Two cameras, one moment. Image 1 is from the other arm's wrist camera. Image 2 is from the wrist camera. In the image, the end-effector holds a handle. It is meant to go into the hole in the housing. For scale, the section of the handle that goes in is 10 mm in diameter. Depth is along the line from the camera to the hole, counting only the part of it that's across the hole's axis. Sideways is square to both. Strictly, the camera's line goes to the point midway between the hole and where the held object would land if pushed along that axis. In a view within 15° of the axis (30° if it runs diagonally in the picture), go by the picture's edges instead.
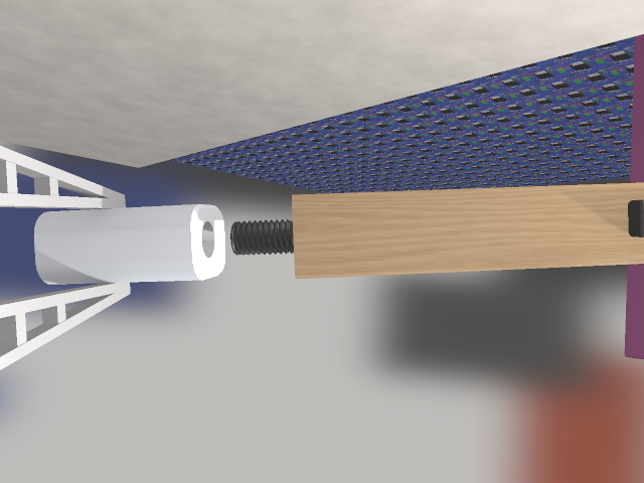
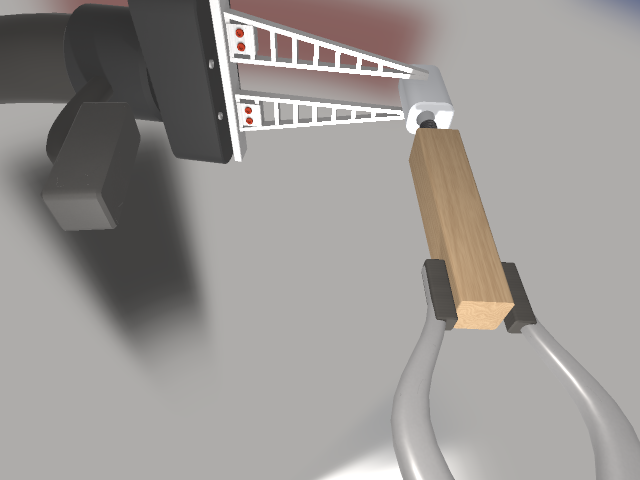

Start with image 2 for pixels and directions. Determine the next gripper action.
It's lined up and straight, so slide it straight in.
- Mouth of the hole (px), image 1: [208, 239]
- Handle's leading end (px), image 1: [235, 238]
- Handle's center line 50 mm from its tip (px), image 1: [411, 231]
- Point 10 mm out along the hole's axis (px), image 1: [241, 238]
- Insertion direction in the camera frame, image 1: [-0.99, 0.04, 0.15]
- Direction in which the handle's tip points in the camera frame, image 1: [-0.99, 0.04, 0.15]
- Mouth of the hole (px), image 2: [425, 118]
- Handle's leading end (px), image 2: [427, 126]
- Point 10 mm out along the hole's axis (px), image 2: [428, 128]
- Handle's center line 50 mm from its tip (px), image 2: [443, 184]
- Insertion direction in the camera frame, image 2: [0.03, -0.75, 0.66]
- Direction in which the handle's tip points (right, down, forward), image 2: [0.03, -0.75, 0.66]
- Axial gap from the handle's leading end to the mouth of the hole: 8.2 mm
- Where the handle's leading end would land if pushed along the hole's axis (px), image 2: [425, 118]
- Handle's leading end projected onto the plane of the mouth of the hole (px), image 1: [208, 239]
